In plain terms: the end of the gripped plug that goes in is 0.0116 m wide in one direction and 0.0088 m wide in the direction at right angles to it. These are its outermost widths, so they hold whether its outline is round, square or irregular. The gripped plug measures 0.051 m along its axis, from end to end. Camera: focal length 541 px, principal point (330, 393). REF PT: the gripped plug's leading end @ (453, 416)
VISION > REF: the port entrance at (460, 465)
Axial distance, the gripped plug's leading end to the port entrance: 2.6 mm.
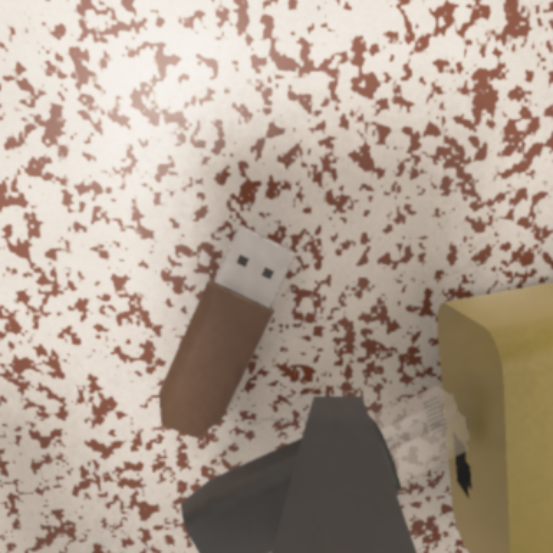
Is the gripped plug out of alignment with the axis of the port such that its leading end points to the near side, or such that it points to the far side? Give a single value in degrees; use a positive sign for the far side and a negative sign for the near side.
2

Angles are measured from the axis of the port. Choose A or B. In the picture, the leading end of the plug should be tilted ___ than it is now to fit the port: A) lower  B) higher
A

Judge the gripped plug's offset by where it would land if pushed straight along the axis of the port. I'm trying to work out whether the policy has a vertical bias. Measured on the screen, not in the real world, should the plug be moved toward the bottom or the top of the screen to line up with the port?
Bottom

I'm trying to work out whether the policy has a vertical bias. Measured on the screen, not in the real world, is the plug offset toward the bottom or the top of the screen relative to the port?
Top

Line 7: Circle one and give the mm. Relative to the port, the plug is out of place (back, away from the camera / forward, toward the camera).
Forward, toward the camera, 11.9 mm

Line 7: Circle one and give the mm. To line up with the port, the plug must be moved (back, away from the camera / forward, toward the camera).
Back, away from the camera, 11.9 mm
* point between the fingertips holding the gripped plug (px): (337, 454)
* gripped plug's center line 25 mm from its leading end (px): (333, 472)
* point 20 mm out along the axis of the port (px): (367, 483)
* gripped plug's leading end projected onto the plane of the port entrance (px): (466, 414)
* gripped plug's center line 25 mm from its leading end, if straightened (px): (323, 442)
